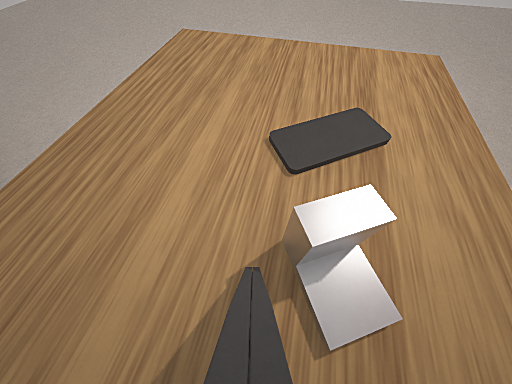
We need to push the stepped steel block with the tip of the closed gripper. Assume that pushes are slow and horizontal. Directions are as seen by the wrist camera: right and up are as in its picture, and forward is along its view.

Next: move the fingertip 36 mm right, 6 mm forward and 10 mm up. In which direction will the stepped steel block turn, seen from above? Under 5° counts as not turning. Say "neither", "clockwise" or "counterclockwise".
neither
